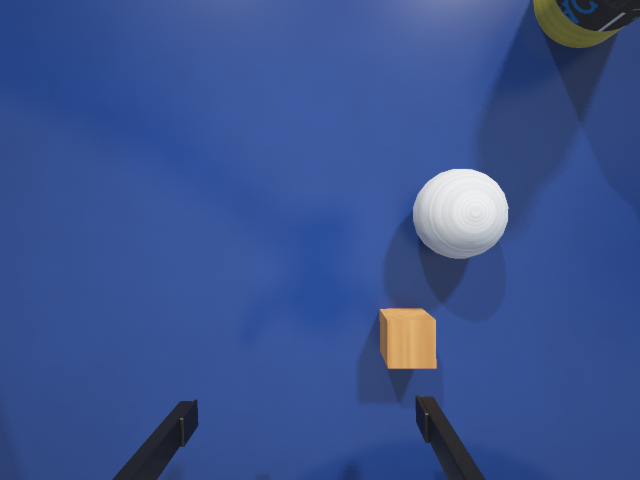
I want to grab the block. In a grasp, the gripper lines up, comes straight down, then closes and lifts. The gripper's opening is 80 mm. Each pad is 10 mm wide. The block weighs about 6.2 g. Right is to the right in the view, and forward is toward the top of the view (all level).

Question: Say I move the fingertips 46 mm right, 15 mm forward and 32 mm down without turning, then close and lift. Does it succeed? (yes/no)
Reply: yes
